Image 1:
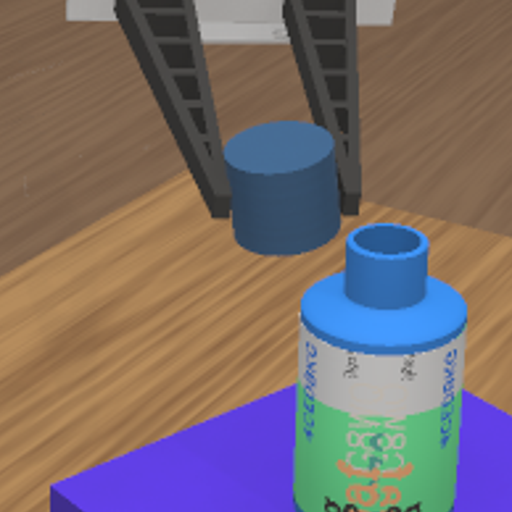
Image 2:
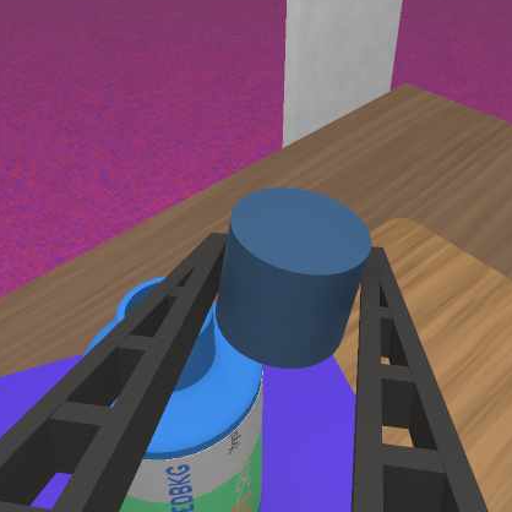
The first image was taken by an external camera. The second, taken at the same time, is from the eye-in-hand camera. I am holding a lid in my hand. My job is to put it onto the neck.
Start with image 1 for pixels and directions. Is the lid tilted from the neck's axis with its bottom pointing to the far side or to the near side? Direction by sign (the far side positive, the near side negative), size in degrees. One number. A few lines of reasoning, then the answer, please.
Bottom at (287, 228)
20 mm back along its center line: (280, 165)
If it were straight, that would be at (289, 161)
The difference has a component of 3.3 px to the near side
At about 1.39 px/mm, that's 3.3 / 1.39 = 2.4 mm
Its tail end leans asin(2.4 / 20) = 7° that way, so its bottom points to the far side
Answer: 7
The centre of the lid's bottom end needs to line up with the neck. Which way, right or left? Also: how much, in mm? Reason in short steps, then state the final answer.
Bottom at (287, 228), neck at (387, 239)
Gap along the axis ≈ 4.6 mm
Pushed straight on, it lands at (287, 243)
Its miss has a component of 100.4 px left
Scale that way ≈ 3.56 px/mm
Offset = 100.4 / 3.56 = 28.2 mm
Answer: right, 28.2 mm
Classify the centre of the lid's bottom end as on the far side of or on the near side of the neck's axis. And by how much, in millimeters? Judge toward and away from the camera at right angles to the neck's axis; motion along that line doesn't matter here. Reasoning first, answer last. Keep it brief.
Image 1: bottom at (287, 228), neck at (387, 239)
Image 2: bottom at (279, 317), neck at (164, 309)
Let g be the gap along the axis, d the offset away from image 1's camera, and s the offset to the right in image 1
s ≈ -28.2 mm
In image 1 it looks 1.9 mm out along the axis: 0.91 g + 0.42 d + 0.01 s = 1.9
In image 2 it looks -6.1 mm out along the axis: 0.68 g - 0.59 d + 0.42 s = -6.1
Solving: g = 4.5 mm, d = -4.6 mm
Answer: near side, 4.6 mm
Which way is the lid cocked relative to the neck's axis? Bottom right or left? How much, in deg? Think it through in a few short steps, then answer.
Bottom at (287, 228)
20 mm back along its center line: (280, 165)
If it were straight, that would be at (289, 161)
The difference has a component of 8.6 px left
At about 3.66 px/mm, that's 8.6 / 3.66 = 2.3 mm
Its tail end leans asin(2.3 / 20) = 7° that way, so its bottom points right
Answer: right, 7°
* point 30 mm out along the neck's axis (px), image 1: (392, 141)
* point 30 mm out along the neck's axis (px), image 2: (153, 212)
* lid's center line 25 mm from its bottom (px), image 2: (300, 230)
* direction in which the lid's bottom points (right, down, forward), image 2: [-0.17, 0.86, 0.48]
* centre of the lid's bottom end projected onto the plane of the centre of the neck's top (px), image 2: (279, 330)
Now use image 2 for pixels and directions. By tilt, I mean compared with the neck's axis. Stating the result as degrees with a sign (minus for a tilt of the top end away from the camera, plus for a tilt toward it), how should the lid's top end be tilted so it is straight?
+3°
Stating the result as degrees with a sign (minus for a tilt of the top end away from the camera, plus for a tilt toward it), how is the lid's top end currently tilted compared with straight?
-3°
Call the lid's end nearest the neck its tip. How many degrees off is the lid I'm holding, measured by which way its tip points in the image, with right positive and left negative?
-9°
